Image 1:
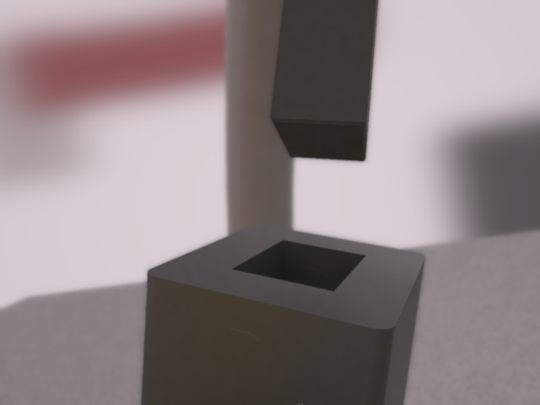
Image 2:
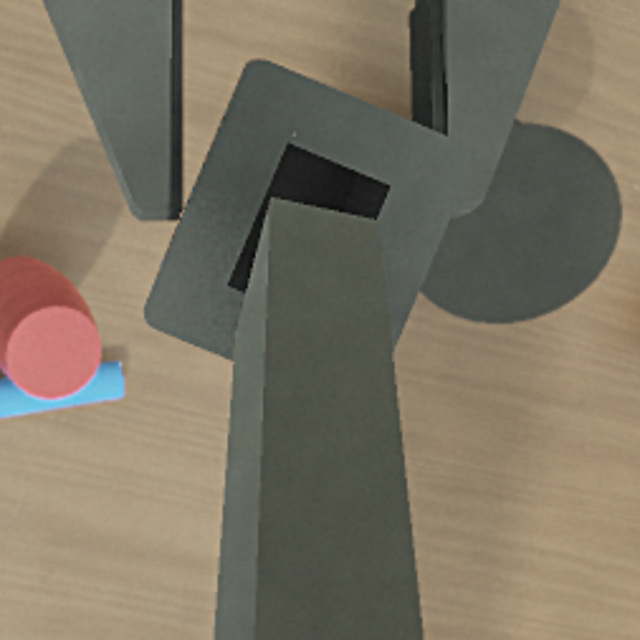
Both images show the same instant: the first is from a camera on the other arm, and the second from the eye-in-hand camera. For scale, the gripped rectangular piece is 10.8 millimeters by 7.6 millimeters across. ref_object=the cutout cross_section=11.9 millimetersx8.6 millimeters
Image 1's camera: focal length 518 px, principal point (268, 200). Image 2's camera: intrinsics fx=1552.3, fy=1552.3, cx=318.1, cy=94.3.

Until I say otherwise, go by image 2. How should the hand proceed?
Tilt the gripped rectangular piece's rear end 20 degrees up in the image, pivoting on its leading end. Turn it 10 degrees clockwise, as seen from its rear end. Shift the gripped rectangular piece 0.7 mm right and 1.6 mm up in the image. Then slide it straight in.

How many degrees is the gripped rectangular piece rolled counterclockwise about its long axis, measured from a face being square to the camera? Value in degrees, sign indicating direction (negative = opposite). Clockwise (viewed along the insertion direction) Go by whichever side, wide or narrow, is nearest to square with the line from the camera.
-14
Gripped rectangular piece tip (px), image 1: (322, 143)
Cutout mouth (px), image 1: (304, 261)
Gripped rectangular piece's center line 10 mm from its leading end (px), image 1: (332, 39)
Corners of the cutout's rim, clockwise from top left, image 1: (231, 269), (283, 239), (366, 255), (333, 291)
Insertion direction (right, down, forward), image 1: [-0.09, 0.98, 0.17]
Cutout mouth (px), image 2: (309, 235)
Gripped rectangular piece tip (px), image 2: (306, 275)
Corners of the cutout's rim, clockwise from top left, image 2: (287, 142), (391, 185), (330, 328), (226, 285)
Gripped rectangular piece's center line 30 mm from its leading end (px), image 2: (309, 552)
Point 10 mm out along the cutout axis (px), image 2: (315, 252)
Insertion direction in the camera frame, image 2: [-0.05, -0.02, 1.00]
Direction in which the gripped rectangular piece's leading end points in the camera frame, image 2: [-0.01, -0.37, 0.93]
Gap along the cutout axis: 10.4 mm
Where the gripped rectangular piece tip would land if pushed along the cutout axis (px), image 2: (300, 256)
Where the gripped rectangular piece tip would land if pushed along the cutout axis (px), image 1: (310, 257)

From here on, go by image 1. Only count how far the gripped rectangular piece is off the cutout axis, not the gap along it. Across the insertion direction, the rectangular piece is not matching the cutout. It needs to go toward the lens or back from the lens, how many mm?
Toward the lens, 1.6 mm.
